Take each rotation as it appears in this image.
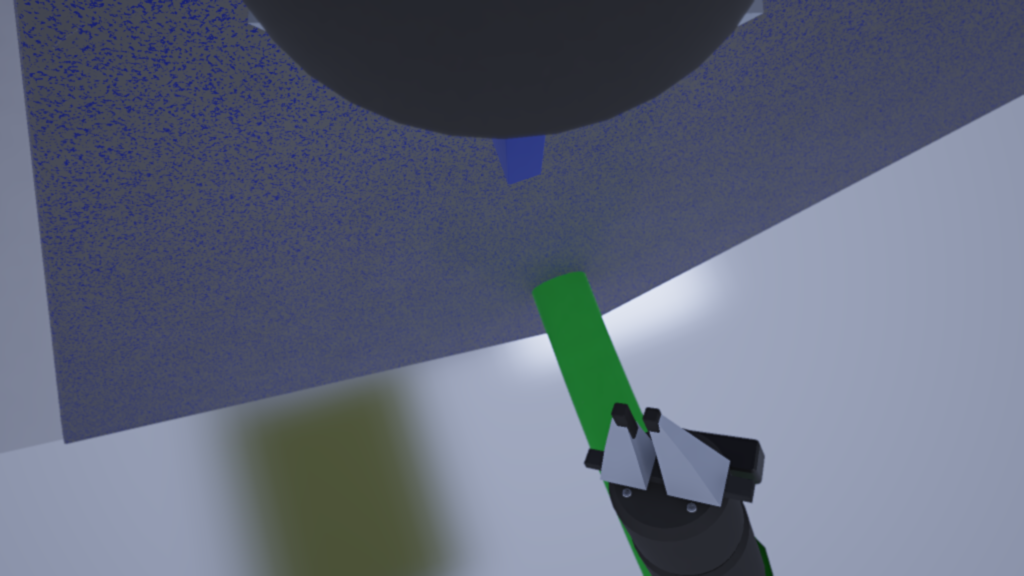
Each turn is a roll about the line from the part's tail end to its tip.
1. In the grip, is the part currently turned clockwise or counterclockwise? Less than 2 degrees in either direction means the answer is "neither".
counterclockwise
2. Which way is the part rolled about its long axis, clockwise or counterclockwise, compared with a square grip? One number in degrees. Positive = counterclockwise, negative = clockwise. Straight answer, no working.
18
